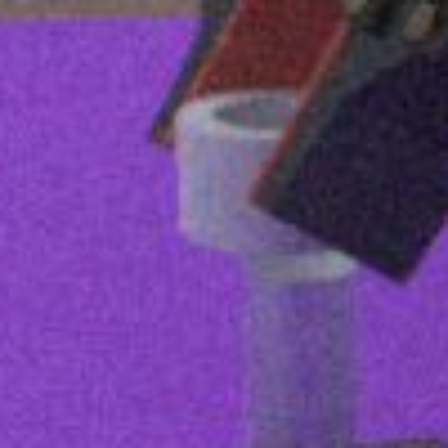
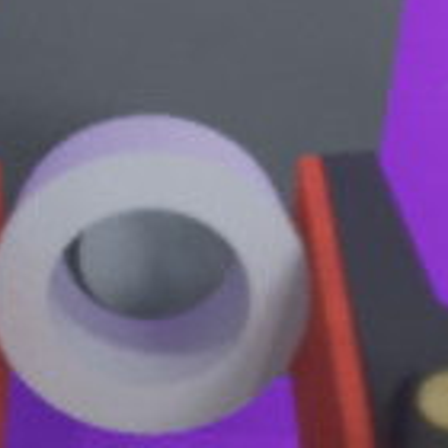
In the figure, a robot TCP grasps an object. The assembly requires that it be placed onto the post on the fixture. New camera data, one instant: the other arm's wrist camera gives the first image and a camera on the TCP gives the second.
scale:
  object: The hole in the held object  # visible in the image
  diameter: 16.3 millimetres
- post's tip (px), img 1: [299, 262]
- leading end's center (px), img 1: [278, 226]
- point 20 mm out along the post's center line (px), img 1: [298, 115]
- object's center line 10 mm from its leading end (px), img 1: [277, 152]
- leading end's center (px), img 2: [148, 243]
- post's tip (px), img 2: [153, 256]
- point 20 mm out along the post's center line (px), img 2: [155, 332]
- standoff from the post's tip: 6 mm
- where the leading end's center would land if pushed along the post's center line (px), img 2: [148, 226]
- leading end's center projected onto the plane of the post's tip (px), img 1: [278, 266]
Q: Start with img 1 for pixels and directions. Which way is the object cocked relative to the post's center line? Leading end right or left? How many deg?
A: 0 deg
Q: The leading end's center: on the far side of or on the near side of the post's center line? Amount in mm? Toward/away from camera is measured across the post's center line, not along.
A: 2 mm to the near side
